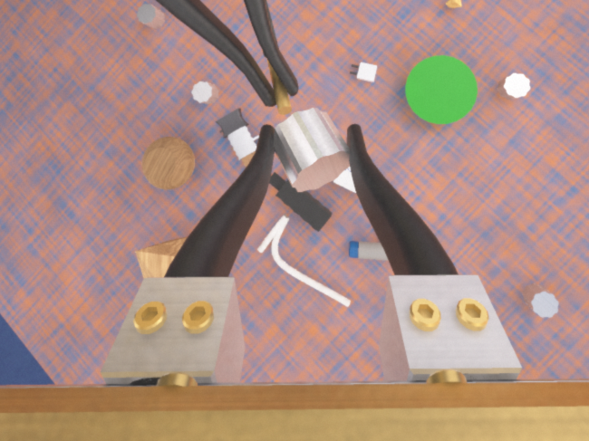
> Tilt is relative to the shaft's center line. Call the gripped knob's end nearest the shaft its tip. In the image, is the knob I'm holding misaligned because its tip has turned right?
No

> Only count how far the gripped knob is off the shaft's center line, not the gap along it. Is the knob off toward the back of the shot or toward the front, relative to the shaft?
Toward the front

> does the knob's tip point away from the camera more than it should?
no

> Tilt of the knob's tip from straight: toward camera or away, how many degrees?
Toward, 2.0°

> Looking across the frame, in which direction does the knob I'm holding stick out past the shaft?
To the right.
